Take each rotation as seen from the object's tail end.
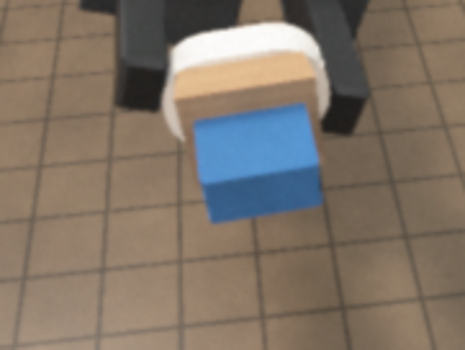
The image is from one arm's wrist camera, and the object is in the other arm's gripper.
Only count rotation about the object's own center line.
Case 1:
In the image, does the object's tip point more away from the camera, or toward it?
toward

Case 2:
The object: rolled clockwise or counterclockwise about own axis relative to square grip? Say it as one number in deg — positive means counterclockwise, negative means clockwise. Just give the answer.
-21
